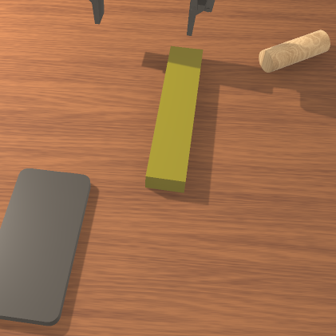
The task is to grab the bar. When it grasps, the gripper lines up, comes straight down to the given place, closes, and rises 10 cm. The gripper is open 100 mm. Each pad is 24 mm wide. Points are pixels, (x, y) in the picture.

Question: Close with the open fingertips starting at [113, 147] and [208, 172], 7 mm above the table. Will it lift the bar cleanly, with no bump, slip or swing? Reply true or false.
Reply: true
